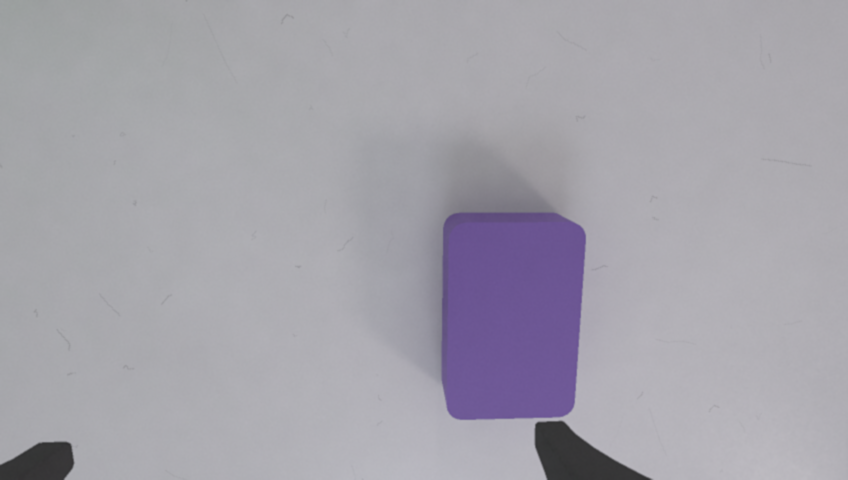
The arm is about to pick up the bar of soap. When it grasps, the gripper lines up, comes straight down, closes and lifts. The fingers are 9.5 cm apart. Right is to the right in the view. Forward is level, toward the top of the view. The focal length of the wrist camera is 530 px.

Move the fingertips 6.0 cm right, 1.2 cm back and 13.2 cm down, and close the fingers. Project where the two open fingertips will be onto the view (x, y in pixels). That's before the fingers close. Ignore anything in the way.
(382, 300) and (587, 294)

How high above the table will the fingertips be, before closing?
1.2 cm

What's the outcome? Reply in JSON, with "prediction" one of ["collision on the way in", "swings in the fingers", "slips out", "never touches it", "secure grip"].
{"prediction": "secure grip"}
